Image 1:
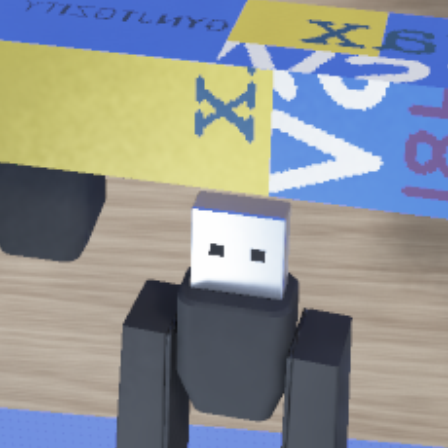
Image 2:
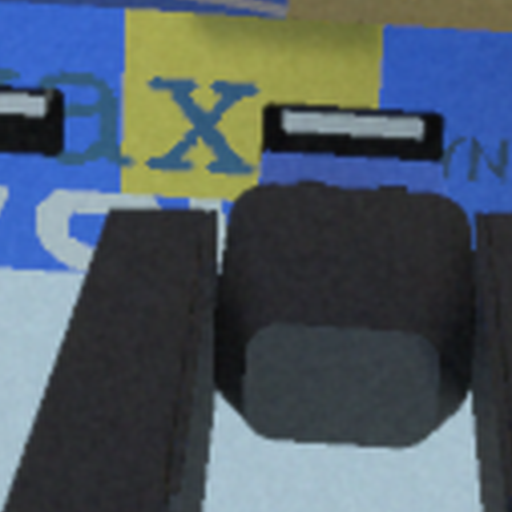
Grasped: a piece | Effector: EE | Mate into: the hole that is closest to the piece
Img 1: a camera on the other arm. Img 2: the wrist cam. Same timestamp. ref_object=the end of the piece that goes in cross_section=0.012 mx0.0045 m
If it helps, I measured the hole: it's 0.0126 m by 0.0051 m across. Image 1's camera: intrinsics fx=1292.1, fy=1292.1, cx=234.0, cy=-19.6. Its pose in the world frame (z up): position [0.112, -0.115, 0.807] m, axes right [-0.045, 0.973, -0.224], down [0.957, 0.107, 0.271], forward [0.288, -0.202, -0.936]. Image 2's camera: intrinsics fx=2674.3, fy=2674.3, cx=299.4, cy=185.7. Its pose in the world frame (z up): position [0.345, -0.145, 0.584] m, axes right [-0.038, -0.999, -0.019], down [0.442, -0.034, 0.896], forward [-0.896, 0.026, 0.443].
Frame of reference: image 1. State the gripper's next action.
It's lined up and straight, so guide it straight in.
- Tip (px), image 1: (241, 204)
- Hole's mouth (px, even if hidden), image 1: (244, 145)
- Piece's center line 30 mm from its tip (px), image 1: (235, 399)
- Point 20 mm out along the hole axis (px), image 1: (239, 283)
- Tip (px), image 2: (351, 187)
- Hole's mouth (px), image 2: (352, 141)
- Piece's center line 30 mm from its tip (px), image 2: (341, 387)
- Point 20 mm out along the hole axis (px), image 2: (346, 255)
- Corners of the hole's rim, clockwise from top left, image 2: (263, 101), (445, 112), (440, 180), (259, 169)
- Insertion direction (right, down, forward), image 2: [0.04, -0.37, 0.93]
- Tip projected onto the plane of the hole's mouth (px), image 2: (353, 143)
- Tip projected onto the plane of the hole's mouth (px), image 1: (243, 145)
